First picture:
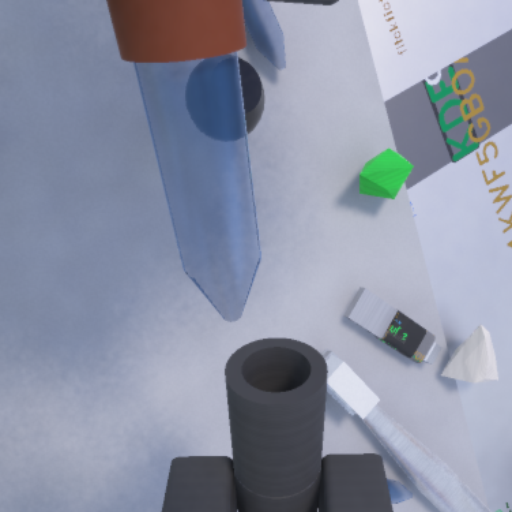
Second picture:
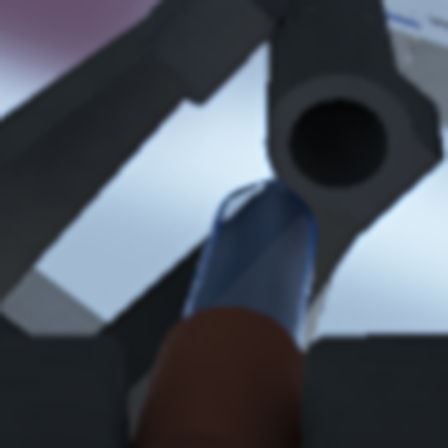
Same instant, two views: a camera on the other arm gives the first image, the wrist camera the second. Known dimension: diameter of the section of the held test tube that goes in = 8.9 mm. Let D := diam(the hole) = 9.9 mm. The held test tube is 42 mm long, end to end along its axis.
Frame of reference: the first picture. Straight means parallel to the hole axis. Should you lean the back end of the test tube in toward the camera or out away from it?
away
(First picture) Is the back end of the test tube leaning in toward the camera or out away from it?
toward
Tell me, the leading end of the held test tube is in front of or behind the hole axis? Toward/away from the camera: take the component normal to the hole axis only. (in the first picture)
in front
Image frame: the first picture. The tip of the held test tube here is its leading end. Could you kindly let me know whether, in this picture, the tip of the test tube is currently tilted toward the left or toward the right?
The tip is tilted toward the right.
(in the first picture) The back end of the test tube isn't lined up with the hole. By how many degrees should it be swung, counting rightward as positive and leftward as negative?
+5°
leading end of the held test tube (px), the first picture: [232, 316]
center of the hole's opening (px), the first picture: [276, 368]
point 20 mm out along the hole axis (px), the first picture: [274, 238]
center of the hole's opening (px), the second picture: [338, 143]
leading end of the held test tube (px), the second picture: [274, 187]
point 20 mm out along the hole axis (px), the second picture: [347, 246]
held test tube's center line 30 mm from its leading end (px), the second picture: [230, 384]
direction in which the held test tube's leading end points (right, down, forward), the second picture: [0.13, -0.32, 0.94]
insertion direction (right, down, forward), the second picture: [0.04, -0.33, 0.94]
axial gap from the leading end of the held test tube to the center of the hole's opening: 11.3 mm
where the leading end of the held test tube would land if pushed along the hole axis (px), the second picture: [274, 134]
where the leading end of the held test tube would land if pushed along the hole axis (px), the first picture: [237, 385]
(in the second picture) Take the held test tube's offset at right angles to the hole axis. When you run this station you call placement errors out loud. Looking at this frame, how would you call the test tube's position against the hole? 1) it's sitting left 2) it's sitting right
1
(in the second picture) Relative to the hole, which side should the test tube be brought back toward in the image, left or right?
Right
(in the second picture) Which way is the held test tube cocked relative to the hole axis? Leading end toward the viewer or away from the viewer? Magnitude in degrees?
away, 1°
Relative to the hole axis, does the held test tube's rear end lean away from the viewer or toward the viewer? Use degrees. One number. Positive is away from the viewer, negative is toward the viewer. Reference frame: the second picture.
-1
